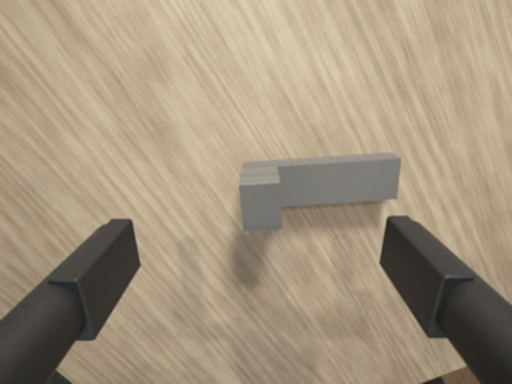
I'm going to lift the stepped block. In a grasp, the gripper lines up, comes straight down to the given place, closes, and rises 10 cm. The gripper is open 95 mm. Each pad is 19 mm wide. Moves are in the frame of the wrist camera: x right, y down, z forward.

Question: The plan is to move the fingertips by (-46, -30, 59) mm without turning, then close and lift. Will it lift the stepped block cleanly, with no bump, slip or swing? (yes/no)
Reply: no

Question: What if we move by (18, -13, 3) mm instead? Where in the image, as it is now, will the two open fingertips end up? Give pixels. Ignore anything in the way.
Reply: (186, 210) and (425, 207)

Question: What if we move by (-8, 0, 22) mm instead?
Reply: (139, 233) and (343, 231)

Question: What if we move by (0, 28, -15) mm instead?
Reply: (119, 333) and (401, 331)

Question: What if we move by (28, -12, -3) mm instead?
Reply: (208, 212) and (460, 209)
